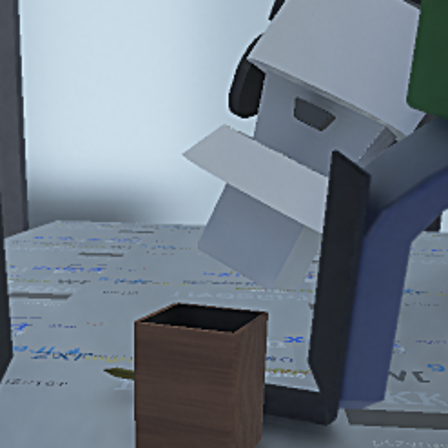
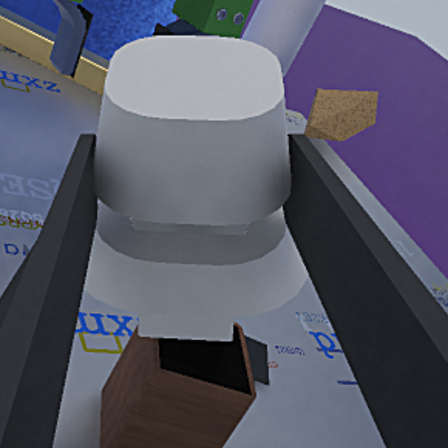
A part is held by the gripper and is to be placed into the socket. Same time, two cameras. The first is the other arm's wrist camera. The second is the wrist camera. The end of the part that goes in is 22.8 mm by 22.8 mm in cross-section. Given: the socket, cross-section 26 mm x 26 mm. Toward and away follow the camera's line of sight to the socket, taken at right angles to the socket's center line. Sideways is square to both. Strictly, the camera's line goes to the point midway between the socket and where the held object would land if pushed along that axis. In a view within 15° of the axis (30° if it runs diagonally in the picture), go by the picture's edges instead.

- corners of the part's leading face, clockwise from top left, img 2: [147, 274], [228, 278], [229, 341], [140, 336]

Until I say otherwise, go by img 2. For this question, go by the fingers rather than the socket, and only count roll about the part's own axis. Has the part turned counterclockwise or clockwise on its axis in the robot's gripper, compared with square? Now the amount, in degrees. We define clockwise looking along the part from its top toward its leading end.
clockwise, 4 degrees
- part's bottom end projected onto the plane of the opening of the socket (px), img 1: [245, 318]

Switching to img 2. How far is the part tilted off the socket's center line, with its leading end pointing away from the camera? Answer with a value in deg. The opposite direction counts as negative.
16

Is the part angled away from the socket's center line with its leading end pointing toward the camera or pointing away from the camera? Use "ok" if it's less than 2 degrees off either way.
away
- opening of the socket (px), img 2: [201, 345]
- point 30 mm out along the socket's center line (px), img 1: [206, 203]
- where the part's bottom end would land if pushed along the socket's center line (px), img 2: [165, 343]
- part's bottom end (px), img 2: [186, 306]
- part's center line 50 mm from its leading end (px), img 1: [342, 84]
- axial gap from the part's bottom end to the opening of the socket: 13.3 mm

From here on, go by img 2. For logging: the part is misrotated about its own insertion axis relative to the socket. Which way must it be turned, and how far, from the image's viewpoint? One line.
counterclockwise 5 degrees

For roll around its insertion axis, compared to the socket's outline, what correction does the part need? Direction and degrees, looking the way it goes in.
Counterclockwise 5°
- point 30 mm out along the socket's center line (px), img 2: [252, 262]

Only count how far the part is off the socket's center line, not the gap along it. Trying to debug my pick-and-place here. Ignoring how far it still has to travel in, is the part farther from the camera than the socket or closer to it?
Closer

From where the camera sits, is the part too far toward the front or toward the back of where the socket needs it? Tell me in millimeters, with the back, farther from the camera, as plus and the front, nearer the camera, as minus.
-7.5 mm

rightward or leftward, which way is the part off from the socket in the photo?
leftward

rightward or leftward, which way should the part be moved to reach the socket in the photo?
rightward
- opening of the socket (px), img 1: [203, 317]
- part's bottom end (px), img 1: [248, 269]
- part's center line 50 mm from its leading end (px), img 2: [192, 144]

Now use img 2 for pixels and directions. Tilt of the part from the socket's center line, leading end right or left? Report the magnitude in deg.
right, 19 degrees

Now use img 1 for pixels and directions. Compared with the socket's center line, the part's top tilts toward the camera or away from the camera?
toward

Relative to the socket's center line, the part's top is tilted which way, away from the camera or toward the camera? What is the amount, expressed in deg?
toward, 3 degrees
